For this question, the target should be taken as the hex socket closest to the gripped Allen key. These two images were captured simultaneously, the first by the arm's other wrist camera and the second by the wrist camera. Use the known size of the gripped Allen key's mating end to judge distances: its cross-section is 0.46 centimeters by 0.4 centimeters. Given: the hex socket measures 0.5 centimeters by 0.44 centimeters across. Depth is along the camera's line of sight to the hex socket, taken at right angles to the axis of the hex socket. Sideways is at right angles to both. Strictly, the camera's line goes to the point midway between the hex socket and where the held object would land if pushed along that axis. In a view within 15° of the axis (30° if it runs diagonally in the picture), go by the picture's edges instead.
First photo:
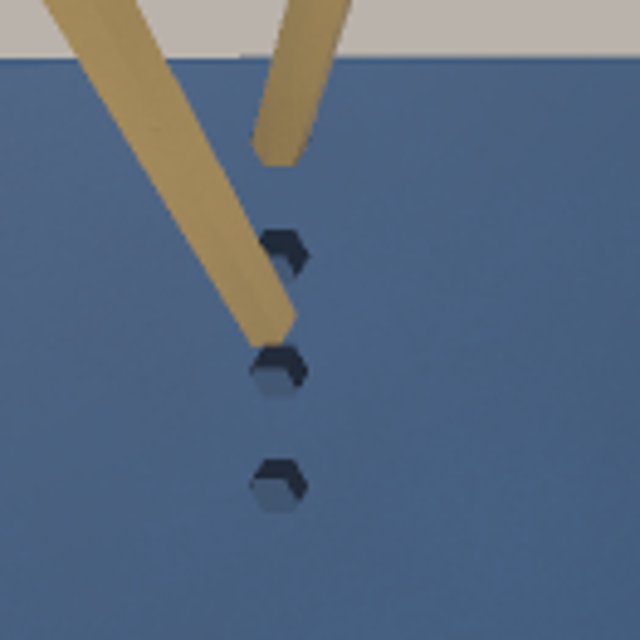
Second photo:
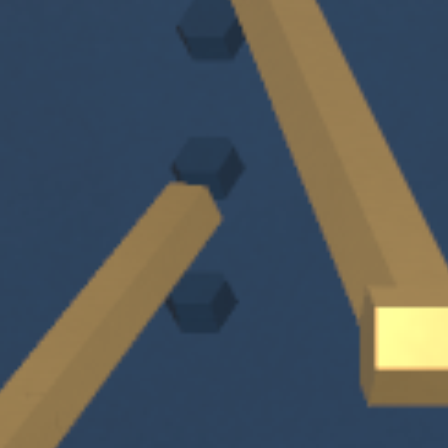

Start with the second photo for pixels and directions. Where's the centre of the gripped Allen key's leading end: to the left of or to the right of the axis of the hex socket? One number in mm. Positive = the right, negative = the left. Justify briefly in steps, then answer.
Leading end at (187, 213), hex socket at (207, 167)
Gap along the axis ≈ 10.2 mm
Pushed straight in, it lands at (173, 162)
Its miss has a component of 31.2 px to the left
Scale that way ≈ 15.24 px/mm
Offset = 31.2 / 15.24 = 2.0 mm
Answer: -2.0
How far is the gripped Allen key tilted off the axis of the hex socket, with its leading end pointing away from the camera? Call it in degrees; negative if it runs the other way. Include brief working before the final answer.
Leading end at (187, 213)
30 mm back along its center line: (53, 387)
If it were straight, that would be at (238, 400)
The difference has a component of 52.4 px nearer to the camera
At about 17.29 px/mm, that's 52.4 / 17.29 = 3.0 mm
Its rear end leans asin(3.0 / 30) = 6° that way, so its leading end points further from the camera
Answer: 6
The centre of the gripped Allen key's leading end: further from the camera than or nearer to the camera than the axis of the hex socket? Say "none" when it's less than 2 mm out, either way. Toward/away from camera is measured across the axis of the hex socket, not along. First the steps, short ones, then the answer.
The second photo: leading end at (187, 213), hex socket at (207, 167)
The first photo: leading end at (267, 319), hex socket at (279, 371)
Let g be the gap along the axis, d the offset away from the second photo's camera, and s the offset to the right in the second photo
s ≈ -2.0 mm
In the second photo it looks 2.3 mm out along the axis: 0.33 g + 0.94 d + 0.02 s = 2.3
In the first photo it looks 3.1 mm out along the axis: 0.35 g - 0.73 d + 0.59 s = 3.1
Solving: g = 10.1 mm, d = -1.0 mm
Answer: none
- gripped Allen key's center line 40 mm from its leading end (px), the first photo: (122, 61)
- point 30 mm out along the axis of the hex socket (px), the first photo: (341, 210)
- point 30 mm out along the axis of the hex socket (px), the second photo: (259, 336)
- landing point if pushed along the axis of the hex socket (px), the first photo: (251, 367)
